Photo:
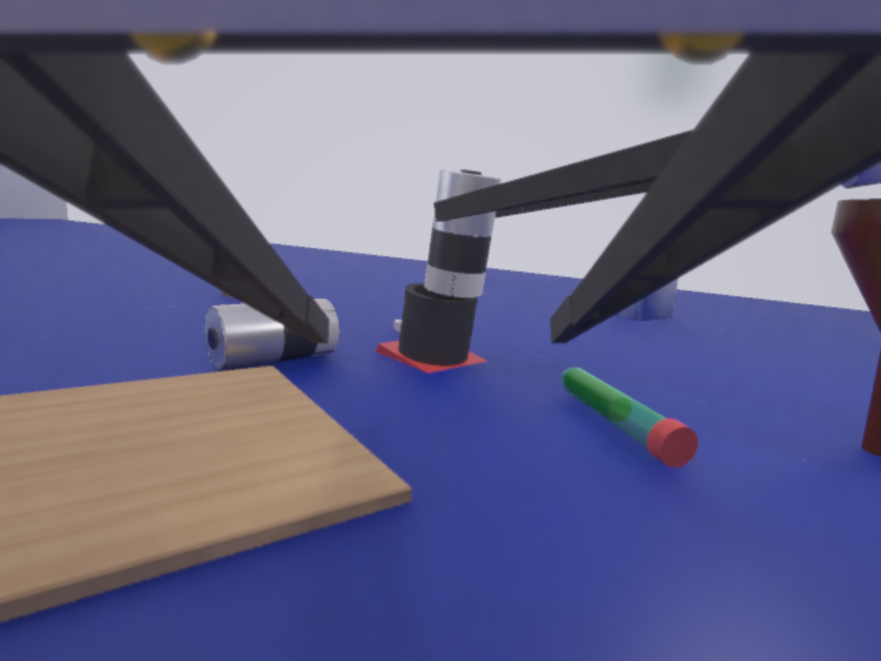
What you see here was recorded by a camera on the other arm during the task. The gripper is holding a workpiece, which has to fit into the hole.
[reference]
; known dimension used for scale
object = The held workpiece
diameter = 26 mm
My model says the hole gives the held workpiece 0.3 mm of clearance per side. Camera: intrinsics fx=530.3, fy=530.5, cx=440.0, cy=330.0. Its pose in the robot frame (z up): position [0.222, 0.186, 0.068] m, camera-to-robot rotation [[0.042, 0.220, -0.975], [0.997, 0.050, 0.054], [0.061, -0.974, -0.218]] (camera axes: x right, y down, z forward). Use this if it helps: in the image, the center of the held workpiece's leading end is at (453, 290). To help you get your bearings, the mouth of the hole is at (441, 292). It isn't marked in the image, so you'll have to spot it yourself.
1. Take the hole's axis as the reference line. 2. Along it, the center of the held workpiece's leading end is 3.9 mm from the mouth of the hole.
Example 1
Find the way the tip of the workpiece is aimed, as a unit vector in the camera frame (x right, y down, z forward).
[-0.14, 0.94, 0.30]
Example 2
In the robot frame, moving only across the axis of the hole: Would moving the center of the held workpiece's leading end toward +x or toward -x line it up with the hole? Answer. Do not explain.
-x
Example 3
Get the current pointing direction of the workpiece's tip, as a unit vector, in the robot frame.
[-0.09, -0.08, -0.99]
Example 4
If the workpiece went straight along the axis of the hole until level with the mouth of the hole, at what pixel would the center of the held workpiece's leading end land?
(451, 298)
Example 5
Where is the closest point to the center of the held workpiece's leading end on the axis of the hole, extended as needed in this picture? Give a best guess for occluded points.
(443, 283)
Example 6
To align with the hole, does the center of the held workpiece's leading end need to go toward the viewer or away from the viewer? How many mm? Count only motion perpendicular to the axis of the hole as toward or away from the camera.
Can't tell exactly from this view: probably between 1.0 mm away and 13.0 mm away. I'd look again from closer, or from another side.
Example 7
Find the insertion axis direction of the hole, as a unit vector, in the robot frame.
[-0.09, -0.08, -0.99]
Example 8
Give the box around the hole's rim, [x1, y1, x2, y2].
[413, 284, 470, 300]
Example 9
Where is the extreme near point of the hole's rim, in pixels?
(440, 299)
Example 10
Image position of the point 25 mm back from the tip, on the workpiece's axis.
(461, 233)
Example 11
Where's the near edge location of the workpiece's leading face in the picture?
(452, 297)
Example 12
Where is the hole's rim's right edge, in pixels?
(470, 296)
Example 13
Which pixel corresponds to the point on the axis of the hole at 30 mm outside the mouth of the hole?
(451, 227)
